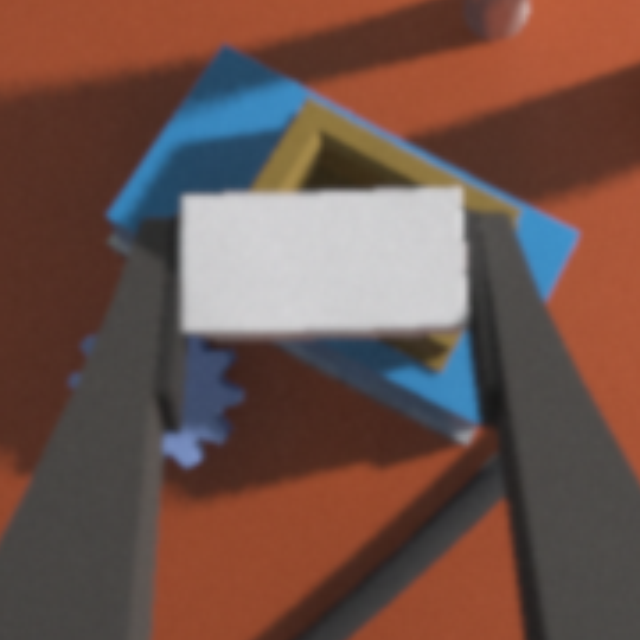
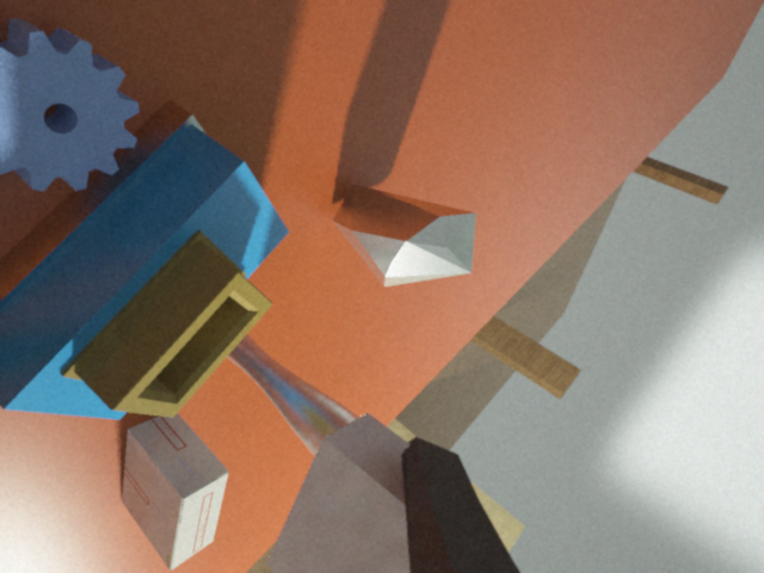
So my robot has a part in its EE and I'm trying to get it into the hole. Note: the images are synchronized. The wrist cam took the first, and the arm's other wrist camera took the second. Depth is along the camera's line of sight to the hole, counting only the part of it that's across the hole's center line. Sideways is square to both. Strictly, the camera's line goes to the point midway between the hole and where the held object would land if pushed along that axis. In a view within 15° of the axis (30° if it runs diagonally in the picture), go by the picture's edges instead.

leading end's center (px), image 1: [335, 279]
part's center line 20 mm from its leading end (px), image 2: [390, 549]

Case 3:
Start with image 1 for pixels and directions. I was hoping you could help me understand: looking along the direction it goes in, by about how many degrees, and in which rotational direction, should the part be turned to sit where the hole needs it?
30.7° clockwise

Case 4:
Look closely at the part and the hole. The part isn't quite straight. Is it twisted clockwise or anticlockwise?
anticlockwise
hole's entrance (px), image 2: [204, 350]

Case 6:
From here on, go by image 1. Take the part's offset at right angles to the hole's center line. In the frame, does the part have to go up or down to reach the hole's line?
It has to go up in the frame.

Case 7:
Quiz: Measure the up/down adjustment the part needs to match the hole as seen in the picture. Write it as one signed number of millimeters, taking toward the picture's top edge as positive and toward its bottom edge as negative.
+23 mm
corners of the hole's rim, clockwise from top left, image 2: [231, 297], [253, 314], [178, 398], [146, 392]
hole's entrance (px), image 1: [376, 220]

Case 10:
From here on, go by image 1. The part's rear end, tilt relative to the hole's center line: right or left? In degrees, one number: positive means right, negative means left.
-6.8

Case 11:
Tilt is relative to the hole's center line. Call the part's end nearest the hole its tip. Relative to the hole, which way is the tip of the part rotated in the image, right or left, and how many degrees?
Right, 6.8 degrees
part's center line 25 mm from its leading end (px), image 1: [322, 262]
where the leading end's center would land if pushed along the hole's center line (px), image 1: [317, 334]
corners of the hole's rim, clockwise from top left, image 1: [321, 140], [476, 223], [434, 300], [275, 214]
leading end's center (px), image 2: [318, 485]

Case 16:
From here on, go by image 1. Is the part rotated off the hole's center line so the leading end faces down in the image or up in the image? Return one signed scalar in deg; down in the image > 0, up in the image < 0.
-6.3

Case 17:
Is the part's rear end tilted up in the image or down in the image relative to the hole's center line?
down
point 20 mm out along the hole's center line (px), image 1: [386, 193]

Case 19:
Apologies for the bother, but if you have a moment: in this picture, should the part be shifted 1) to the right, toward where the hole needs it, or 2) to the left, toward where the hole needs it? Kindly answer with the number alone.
1

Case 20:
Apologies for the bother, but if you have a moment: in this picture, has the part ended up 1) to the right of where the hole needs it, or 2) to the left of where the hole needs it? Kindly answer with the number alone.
2
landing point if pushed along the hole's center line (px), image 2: [155, 334]
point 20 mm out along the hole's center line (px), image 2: [250, 391]
